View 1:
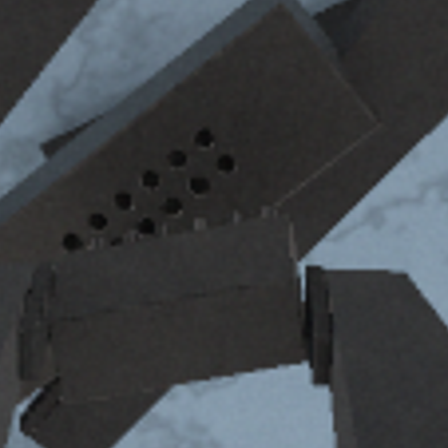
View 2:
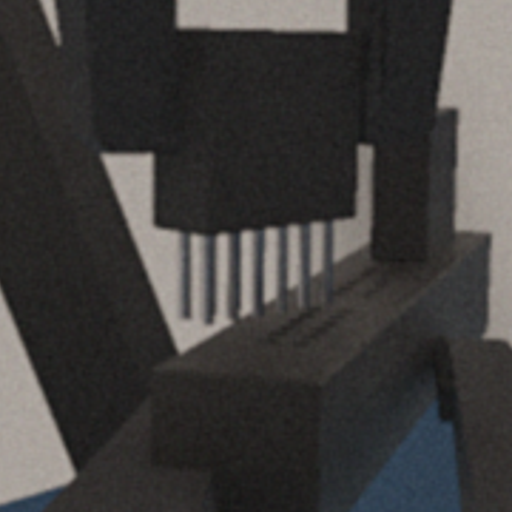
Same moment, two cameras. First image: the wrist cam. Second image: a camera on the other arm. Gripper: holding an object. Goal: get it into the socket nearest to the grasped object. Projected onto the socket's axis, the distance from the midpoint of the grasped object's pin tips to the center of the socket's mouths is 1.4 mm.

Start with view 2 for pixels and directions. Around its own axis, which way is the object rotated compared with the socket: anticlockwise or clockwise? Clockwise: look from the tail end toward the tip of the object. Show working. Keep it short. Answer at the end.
Across its tip, its midline runs from (196, 321) to (315, 300)
Matched to the socket, that would run from (231, 326) to (282, 296)
So it's rolled about 28° clockwise
Answer: clockwise
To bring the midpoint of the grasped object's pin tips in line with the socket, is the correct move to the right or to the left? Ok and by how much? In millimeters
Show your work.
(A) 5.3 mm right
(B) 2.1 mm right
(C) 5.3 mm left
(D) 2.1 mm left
Tip at (258, 310), socket at (308, 325)
Gap along the axis ≈ 1.4 mm
Pushed straight in, it lands at (258, 323)
Its miss has a component of 50.2 px to the left
Scale that way ≈ 9.44 px/mm
Offset = 50.2 / 9.44 = 5.3 mm
Answer: A
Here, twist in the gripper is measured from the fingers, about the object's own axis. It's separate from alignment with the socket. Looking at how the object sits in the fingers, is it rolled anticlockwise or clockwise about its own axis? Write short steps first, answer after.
Across its tip, its midline runs from (196, 321) to (315, 300)
Square in the fingers, that would run from (186, 318) to (325, 302)
So it's rolled about 12° anticlockwise
Answer: anticlockwise
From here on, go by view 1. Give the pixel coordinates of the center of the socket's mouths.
(148, 204)
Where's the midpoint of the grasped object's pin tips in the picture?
(186, 244)
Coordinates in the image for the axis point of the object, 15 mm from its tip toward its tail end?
(182, 290)
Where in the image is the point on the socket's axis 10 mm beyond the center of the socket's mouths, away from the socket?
(143, 232)
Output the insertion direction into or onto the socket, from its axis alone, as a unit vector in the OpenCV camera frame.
[0.02, -0.29, 0.96]
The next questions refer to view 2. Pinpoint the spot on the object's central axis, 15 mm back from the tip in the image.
(259, 168)
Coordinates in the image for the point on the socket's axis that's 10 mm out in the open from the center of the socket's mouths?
(309, 231)
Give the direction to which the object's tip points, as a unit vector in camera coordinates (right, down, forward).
[-0.02, 0.98, 0.19]
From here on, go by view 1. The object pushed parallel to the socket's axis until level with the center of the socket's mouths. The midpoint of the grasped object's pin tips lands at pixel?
(186, 240)
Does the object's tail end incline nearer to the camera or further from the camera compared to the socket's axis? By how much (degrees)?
0°
